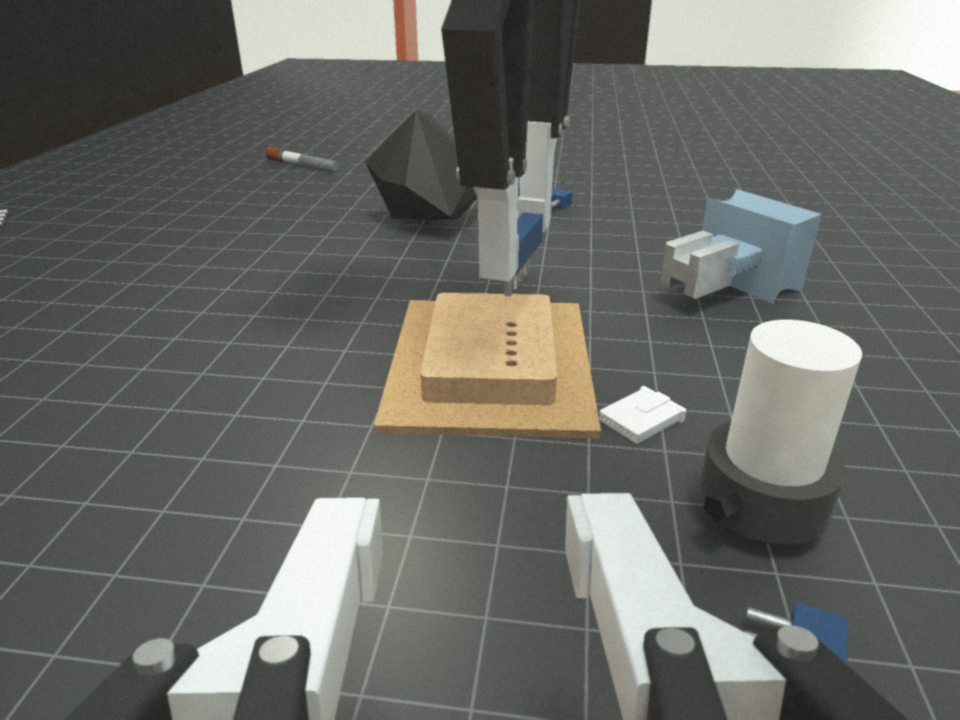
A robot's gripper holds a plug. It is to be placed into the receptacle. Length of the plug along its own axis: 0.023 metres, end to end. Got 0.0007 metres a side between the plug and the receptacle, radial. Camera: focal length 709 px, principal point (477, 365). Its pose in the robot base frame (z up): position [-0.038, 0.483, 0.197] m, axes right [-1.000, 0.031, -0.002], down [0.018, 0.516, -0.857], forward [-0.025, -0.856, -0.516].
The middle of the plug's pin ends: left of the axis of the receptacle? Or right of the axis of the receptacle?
right
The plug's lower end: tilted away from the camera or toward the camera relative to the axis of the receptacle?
toward
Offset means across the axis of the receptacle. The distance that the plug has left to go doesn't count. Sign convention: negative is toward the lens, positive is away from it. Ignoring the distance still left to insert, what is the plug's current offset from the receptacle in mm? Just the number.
19.2
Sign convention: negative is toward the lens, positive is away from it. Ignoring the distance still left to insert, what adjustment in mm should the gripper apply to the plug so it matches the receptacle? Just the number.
-19.2
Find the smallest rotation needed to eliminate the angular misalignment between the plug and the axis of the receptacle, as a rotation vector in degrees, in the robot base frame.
[-2, 0, 0]
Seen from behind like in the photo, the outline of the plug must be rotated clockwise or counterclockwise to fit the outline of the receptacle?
counterclockwise
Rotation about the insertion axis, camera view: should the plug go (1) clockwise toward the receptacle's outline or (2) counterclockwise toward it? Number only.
2
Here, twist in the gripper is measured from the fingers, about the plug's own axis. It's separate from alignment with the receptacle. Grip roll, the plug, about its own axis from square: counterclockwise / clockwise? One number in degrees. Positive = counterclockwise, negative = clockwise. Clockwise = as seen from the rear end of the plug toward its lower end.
0.0
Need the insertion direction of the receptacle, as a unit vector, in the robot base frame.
[0.00, 0.00, -1.00]
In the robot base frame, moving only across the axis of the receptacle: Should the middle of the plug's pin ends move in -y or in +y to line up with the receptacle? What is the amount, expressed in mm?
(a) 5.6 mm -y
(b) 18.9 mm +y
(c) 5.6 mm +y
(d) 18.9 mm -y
b
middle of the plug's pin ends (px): (518, 280)
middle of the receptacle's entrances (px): (511, 342)
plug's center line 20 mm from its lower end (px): (520, 234)
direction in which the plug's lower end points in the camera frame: [0.00, 0.88, 0.48]
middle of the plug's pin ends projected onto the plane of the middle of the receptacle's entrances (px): (517, 320)
